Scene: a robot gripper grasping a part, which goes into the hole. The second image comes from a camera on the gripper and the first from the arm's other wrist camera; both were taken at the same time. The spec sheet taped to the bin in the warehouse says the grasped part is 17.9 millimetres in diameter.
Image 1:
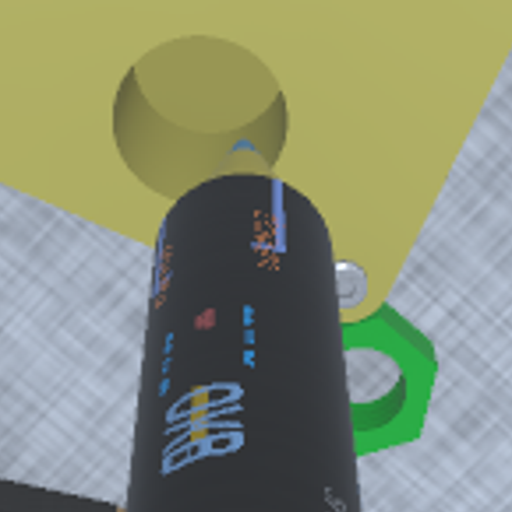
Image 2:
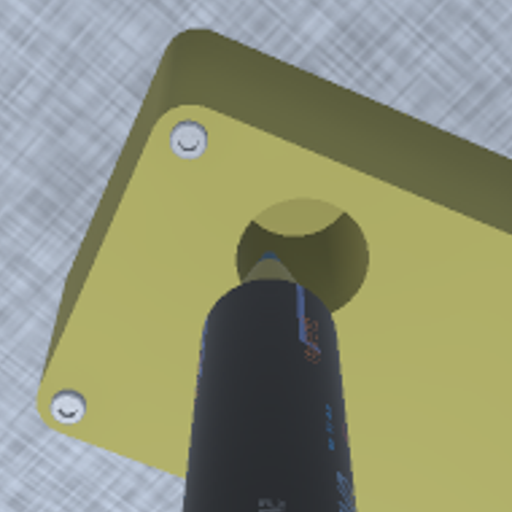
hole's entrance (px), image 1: (199, 121)
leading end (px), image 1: (243, 146)
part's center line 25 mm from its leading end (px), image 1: (243, 226)
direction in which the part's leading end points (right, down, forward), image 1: [0.00, -0.33, 0.94]
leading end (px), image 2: (269, 256)
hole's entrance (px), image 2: (302, 260)
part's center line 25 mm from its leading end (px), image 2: (269, 319)
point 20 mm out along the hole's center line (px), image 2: (308, 317)
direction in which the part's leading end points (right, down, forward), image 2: [0.00, -0.33, 0.94]
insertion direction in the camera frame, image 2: [-0.02, -0.40, 0.92]
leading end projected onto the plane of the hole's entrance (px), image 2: (269, 247)
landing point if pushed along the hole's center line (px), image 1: (244, 138)
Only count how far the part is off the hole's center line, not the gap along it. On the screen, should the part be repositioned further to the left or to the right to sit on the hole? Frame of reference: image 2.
It should be repositioned further to the right.
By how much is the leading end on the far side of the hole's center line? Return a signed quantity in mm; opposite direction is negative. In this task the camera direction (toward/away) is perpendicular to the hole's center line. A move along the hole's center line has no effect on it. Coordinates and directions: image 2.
-2
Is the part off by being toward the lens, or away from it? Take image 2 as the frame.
Toward the lens, 2 mm.
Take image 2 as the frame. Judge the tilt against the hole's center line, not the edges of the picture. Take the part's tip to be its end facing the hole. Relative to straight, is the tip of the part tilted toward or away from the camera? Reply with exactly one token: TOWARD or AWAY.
AWAY
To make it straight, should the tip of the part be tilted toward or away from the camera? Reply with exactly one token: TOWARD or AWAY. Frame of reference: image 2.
TOWARD
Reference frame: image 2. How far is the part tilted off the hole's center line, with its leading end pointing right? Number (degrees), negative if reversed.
1
